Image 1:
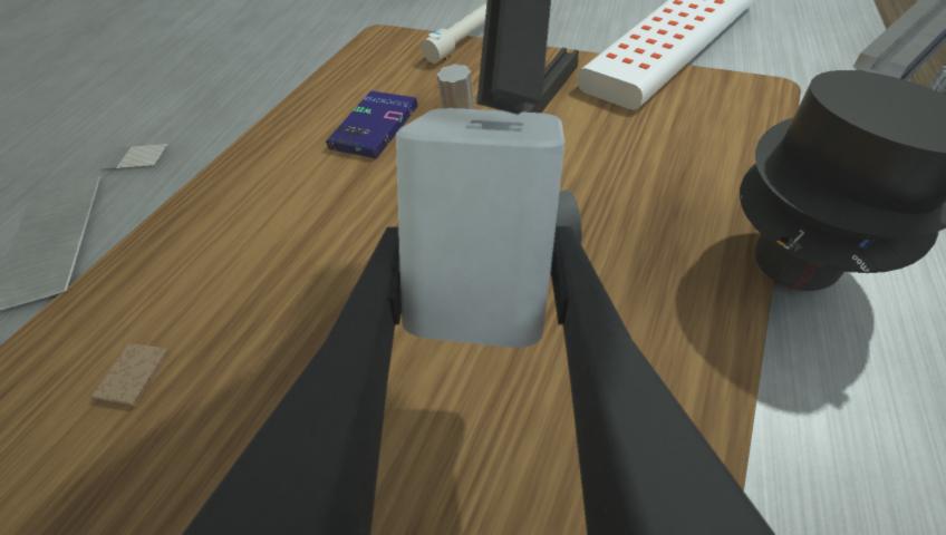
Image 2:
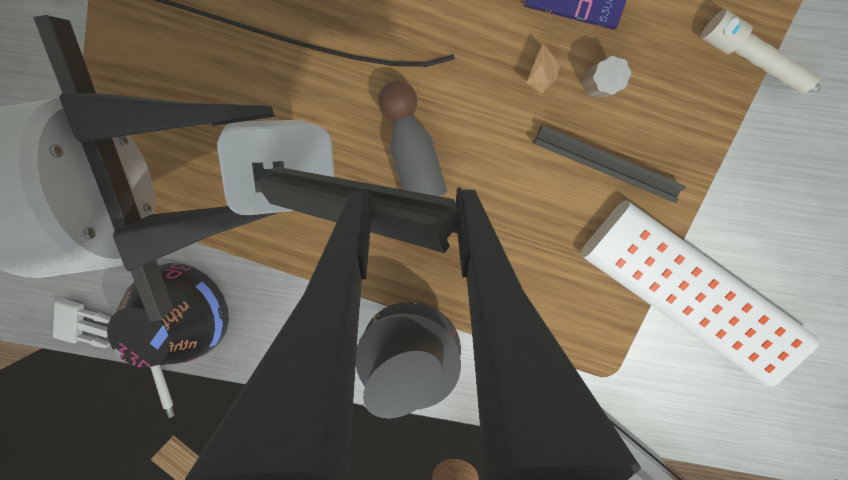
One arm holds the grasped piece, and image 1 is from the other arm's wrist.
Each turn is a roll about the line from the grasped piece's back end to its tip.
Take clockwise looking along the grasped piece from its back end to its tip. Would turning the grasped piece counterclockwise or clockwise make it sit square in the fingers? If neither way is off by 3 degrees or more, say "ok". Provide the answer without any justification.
clockwise

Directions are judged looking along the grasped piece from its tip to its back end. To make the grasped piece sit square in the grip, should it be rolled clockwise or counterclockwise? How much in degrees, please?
29 degrees counterclockwise
